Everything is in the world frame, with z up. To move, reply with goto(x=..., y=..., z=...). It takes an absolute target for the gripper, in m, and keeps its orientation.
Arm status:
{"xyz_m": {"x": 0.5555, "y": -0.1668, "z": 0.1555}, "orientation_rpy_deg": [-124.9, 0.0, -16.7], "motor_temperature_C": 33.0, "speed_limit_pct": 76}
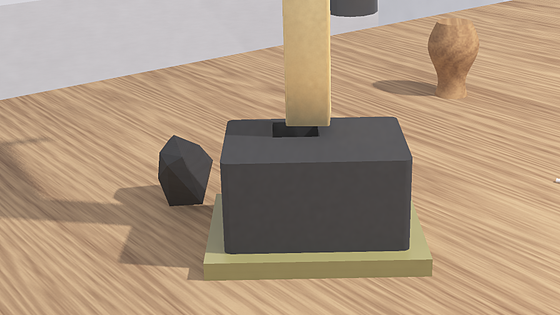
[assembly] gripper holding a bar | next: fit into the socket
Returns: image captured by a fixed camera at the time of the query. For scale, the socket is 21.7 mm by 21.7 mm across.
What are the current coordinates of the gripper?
{"x": 0.5555, "y": -0.1668, "z": 0.1555}
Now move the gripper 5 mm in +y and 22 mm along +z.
goto(x=0.5555, y=-0.1618, z=0.1775)
